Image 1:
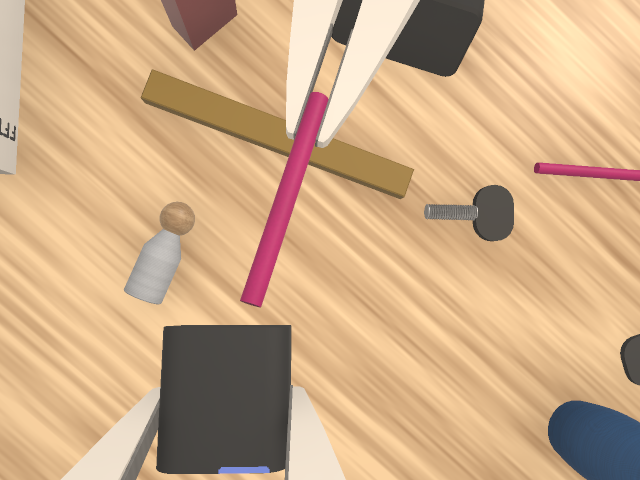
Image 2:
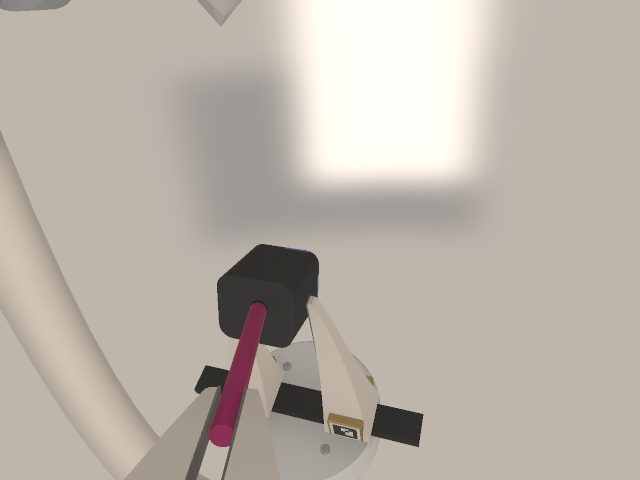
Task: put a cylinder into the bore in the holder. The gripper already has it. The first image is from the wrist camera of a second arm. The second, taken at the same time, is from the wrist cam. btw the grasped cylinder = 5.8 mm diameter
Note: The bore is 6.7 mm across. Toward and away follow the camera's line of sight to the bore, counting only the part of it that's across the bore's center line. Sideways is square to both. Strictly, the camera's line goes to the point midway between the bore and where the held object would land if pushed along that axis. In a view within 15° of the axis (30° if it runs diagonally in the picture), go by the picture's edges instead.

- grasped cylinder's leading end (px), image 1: [250, 304]
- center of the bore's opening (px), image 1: [240, 325]
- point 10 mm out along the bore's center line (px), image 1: [241, 286]
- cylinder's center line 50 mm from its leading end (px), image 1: [306, 136]
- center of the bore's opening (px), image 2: [258, 308]
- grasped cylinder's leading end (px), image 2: [258, 310]
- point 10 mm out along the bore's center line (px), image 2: [246, 323]
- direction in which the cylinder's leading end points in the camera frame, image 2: [0.00, -0.29, 0.96]
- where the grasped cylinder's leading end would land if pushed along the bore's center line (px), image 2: [264, 302]
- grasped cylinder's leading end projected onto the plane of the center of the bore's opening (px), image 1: [250, 325]
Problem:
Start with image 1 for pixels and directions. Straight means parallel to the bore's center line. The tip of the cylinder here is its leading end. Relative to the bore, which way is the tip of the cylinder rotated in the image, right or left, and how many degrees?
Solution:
Left, 17.1 degrees
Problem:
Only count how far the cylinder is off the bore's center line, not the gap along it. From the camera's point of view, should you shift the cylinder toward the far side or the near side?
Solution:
The near side
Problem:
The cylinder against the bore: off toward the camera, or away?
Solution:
away
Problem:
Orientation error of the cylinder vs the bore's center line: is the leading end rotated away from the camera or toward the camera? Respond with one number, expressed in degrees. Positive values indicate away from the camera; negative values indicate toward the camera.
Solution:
-3.1
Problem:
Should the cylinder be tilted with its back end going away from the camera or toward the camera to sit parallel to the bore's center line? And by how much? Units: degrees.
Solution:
toward, 3.1 degrees
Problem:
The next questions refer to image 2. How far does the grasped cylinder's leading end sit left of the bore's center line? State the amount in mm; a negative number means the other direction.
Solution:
-0.1
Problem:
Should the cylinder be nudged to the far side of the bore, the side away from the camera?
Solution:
Yes
